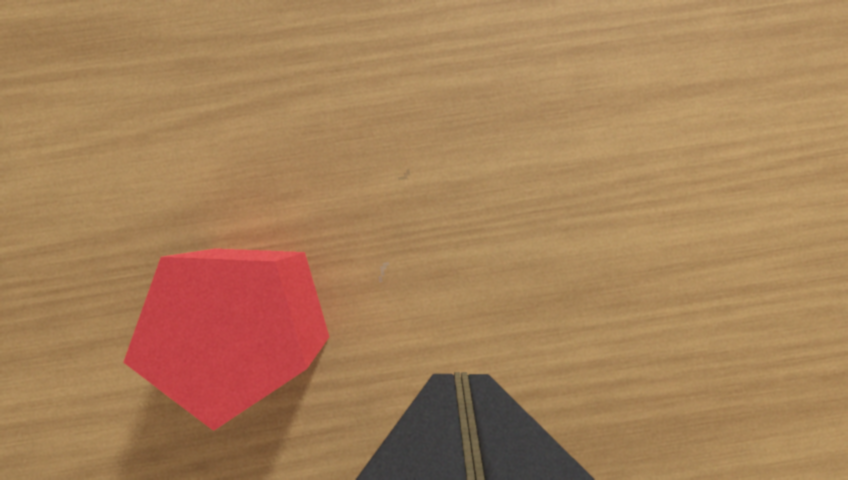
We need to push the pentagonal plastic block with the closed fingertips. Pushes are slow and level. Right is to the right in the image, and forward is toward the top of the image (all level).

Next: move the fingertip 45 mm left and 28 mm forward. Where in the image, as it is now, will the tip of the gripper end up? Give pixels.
(234, 251)

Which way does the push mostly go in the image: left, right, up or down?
left

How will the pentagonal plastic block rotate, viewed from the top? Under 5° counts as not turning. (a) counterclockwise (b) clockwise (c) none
a

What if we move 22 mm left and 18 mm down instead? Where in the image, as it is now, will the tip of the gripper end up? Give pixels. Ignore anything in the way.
(359, 363)

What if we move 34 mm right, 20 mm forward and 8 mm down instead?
(611, 285)
